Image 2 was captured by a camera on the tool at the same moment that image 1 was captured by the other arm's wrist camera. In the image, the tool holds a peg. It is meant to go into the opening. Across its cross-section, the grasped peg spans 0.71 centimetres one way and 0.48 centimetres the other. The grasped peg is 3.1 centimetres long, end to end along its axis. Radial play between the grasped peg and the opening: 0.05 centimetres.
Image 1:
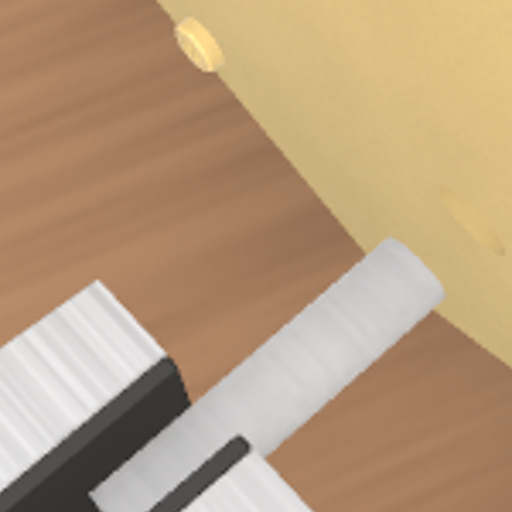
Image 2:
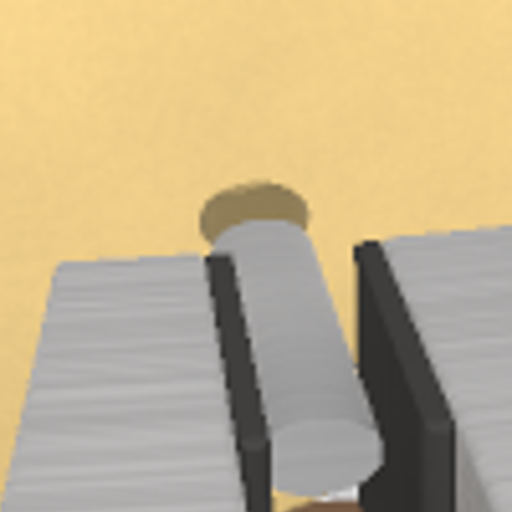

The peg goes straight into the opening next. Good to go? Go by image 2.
Yes. It's lined up and straight, so guide it straight in.
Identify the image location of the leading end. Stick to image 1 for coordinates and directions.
(416, 267)
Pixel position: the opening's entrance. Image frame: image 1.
(471, 220)
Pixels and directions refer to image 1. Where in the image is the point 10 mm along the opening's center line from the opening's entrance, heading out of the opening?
(382, 296)
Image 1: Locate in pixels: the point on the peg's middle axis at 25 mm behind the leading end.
(182, 471)
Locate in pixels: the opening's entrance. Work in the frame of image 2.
(254, 219)
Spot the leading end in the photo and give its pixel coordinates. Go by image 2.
(261, 251)
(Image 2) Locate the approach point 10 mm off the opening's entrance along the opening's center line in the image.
(266, 270)
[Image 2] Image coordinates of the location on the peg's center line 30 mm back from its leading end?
(315, 445)
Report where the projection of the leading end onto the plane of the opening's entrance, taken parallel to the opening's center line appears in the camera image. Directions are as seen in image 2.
(254, 220)
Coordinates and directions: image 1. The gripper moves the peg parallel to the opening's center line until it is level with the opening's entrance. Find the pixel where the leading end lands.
(471, 220)
